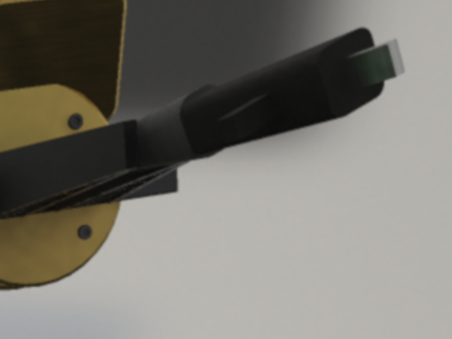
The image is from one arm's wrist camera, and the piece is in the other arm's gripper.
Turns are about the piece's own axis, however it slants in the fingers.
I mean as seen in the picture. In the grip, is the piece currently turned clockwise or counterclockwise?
Counterclockwise
